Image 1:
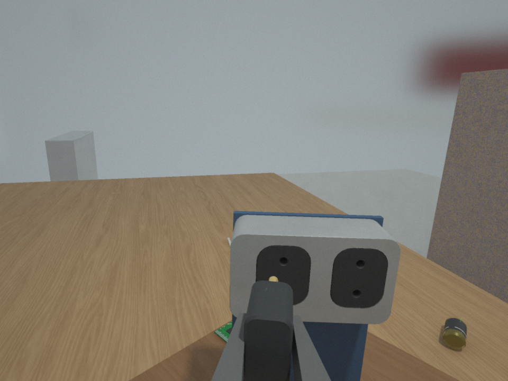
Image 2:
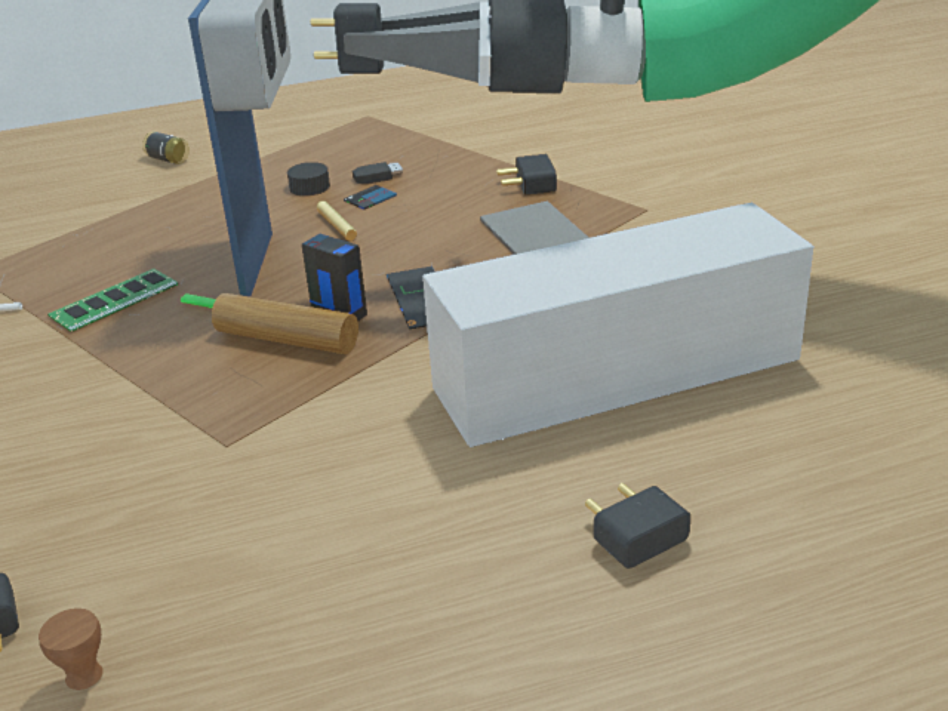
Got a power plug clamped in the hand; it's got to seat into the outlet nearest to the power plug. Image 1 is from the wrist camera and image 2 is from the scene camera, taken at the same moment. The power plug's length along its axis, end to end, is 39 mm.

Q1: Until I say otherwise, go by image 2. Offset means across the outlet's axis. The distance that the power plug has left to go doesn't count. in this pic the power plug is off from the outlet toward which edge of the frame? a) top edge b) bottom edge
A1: a

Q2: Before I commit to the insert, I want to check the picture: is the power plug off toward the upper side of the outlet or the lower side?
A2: It's off toward the upper side in the picture.

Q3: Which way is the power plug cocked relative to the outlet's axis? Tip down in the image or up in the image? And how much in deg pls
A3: 3° up

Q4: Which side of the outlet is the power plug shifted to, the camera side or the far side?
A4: The camera side, 8.0 mm.

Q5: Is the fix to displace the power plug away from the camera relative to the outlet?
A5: Yes

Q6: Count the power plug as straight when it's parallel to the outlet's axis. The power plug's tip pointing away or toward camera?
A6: away
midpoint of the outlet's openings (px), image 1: [282, 276]
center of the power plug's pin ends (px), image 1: [272, 296]
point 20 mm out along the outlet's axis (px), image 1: [285, 296]
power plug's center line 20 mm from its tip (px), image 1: [270, 325]
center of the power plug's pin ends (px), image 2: [312, 38]
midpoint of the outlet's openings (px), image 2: [269, 44]
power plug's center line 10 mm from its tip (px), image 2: [329, 38]
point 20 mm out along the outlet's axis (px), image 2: [303, 43]
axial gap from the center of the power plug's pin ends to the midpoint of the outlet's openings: 26.9 mm
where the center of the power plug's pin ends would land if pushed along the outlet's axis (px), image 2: [265, 41]
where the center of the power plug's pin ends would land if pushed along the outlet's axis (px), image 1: [270, 269]

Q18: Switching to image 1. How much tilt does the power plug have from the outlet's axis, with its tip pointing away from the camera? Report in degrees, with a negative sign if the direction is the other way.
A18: -1
